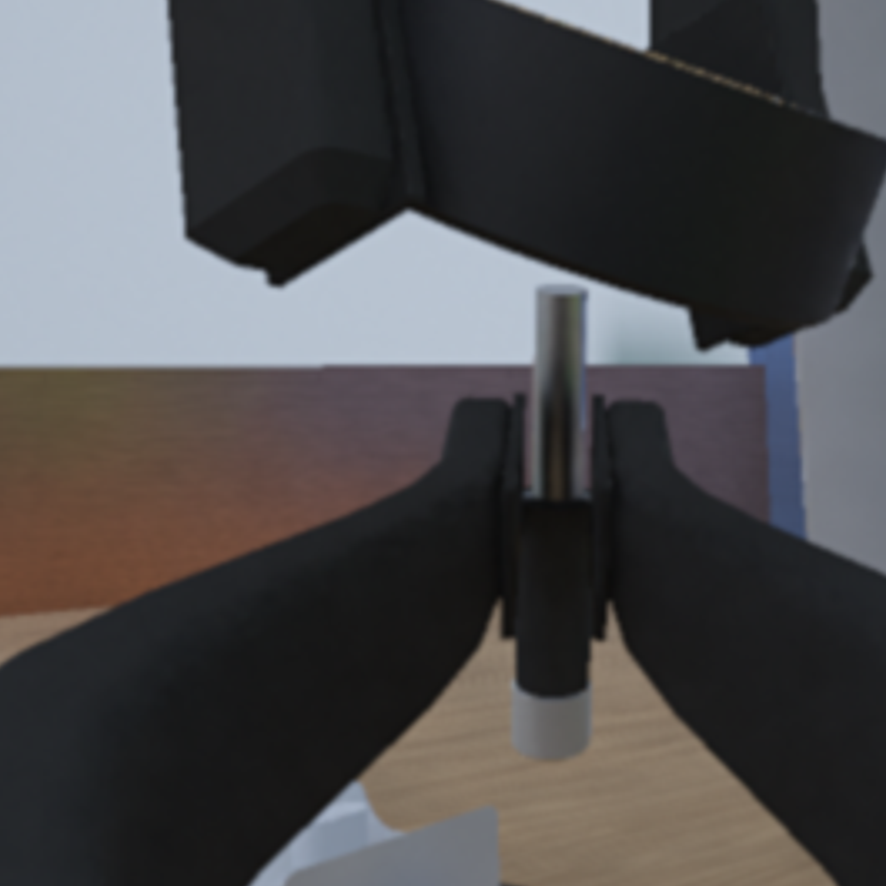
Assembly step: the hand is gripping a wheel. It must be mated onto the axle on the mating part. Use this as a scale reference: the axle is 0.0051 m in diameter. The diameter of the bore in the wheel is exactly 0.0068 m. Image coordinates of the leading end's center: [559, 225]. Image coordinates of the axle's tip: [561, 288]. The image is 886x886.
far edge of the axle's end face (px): [561, 283]
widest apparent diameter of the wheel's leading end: 576 px
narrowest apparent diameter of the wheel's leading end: 76 px
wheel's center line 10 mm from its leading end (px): [611, 81]
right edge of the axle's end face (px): [587, 289]
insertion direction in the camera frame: [-0.03, 0.99, 0.12]
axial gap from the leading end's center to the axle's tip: 14 mm
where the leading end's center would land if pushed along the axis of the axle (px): [554, 427]
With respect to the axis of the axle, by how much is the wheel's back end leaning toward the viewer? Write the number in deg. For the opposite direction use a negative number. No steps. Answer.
-1
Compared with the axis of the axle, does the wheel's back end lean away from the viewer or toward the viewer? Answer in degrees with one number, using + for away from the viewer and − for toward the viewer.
1
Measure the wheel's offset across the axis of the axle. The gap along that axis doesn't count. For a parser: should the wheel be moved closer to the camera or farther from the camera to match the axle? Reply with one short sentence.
It should be moved farther from the camera.
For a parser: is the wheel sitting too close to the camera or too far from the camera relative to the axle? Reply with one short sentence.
It is too close to the camera.
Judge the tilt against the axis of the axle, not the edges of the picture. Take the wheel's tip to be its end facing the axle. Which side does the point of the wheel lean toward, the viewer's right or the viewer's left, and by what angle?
The viewer's left, 18°
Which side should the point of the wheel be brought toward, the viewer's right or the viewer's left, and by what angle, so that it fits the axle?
The viewer's right, 18°
